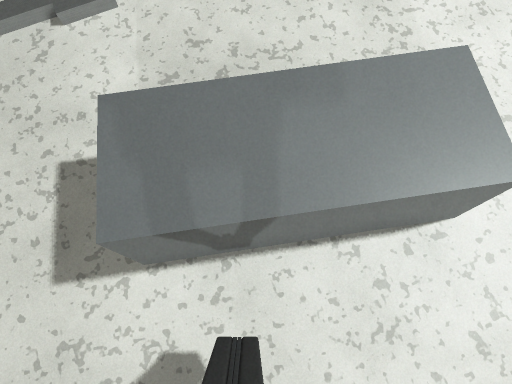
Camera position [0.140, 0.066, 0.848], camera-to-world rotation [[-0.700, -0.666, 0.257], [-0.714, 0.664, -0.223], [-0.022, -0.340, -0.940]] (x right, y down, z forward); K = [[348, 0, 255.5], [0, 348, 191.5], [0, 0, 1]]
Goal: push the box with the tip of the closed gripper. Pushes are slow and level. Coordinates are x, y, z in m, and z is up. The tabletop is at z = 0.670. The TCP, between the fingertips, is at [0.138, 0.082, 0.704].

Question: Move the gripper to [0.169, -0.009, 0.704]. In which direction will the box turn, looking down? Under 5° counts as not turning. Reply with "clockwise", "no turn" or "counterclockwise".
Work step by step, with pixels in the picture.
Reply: The push goes from [237, 351] to [334, 146].
In the picture, it goes mostly up.
The center of mass is at [294, 162]. Projected to the push's height, it's at [295, 156].
The push's line passes right of the center of mass.
Pushing up, right of the center of mass, turns it counterclockwise.
Answer: counterclockwise

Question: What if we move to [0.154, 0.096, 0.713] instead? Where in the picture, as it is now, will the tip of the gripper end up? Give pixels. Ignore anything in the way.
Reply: [177, 350]

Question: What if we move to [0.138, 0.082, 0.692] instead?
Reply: [239, 348]

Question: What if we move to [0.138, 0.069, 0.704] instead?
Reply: [261, 326]

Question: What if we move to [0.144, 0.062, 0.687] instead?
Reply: [263, 302]

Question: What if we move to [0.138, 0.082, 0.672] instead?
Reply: [242, 345]
